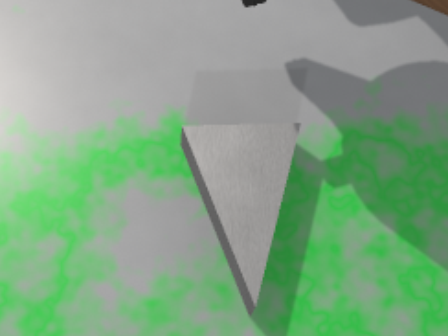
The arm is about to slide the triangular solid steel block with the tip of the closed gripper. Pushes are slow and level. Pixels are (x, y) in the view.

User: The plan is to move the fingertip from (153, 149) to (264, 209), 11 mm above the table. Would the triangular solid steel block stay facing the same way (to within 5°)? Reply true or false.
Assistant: true
